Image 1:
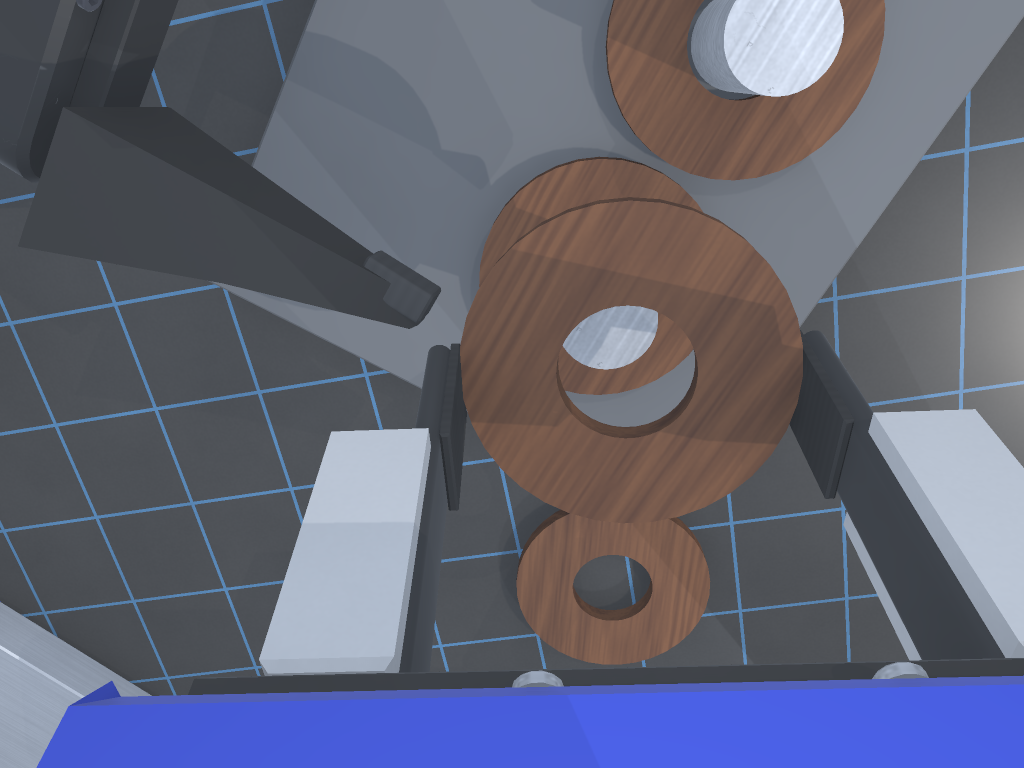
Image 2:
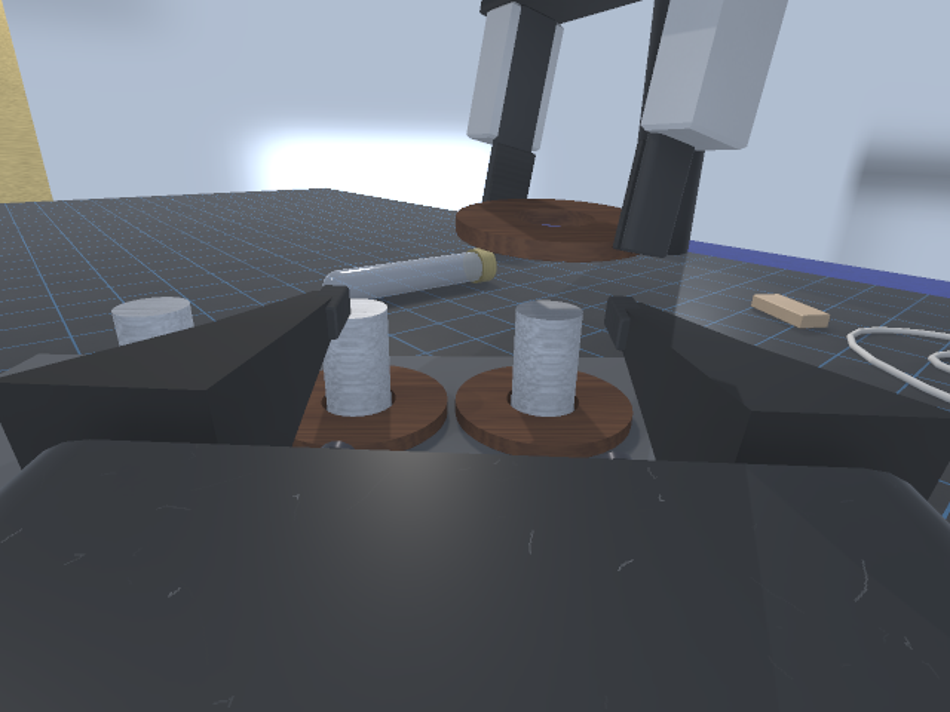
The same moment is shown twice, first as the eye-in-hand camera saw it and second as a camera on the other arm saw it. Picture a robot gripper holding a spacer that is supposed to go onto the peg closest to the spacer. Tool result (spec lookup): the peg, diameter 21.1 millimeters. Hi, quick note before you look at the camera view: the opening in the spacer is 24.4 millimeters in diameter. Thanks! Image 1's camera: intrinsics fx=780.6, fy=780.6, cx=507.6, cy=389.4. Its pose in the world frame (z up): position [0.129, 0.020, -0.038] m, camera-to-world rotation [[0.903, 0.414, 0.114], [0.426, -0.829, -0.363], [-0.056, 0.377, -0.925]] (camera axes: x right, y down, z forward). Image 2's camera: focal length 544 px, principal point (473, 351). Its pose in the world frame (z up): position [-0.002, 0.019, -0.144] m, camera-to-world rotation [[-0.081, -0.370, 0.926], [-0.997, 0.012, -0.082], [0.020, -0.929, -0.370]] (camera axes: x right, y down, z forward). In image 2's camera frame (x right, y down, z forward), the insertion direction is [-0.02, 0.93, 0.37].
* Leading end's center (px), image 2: (552, 234)
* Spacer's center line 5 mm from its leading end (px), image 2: (554, 217)
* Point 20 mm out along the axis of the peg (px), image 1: (613, 354)
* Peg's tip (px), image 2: (549, 309)
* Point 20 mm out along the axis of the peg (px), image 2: (554, 246)
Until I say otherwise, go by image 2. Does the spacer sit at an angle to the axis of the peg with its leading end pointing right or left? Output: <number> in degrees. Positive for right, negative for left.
-1
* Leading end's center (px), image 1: (625, 364)
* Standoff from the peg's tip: 23.4 mm
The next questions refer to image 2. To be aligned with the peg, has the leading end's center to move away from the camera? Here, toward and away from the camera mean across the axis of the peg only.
No
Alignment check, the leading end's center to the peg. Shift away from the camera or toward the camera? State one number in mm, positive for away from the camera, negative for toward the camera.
-2.0
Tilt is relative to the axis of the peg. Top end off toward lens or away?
toward
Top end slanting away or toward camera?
toward
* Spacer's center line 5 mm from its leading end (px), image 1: (626, 373)
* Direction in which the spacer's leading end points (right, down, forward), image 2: [-0.03, 0.90, 0.44]
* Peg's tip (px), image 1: (606, 322)
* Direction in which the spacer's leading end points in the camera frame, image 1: [0.13, -0.35, 0.93]
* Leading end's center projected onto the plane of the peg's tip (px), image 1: (616, 325)
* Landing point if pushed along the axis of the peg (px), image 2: (547, 307)
